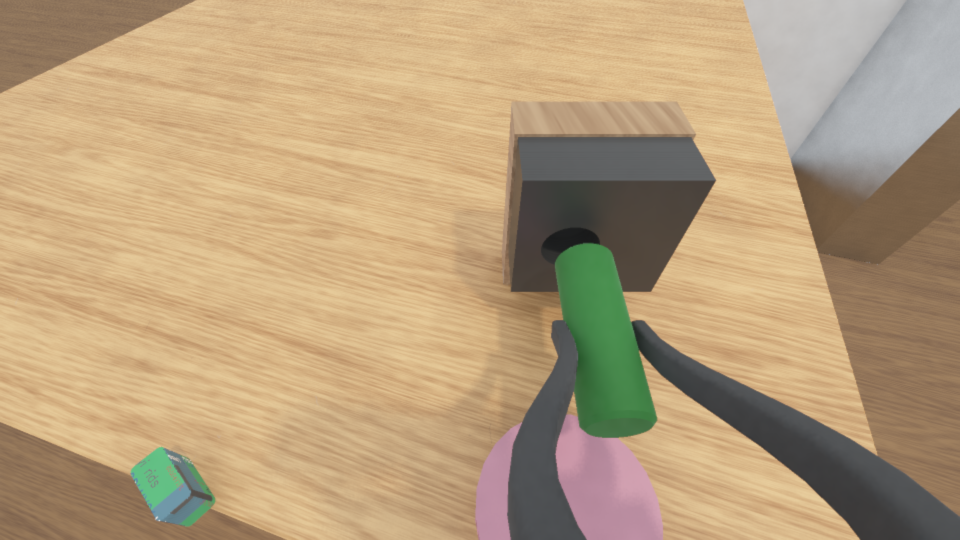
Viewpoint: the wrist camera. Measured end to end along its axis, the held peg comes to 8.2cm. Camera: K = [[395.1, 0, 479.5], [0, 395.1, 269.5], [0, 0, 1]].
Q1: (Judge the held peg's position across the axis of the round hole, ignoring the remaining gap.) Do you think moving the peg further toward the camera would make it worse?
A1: Yes

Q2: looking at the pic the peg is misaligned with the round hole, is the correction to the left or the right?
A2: to the left

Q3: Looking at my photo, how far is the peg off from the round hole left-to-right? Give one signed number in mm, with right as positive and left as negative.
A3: +5 mm
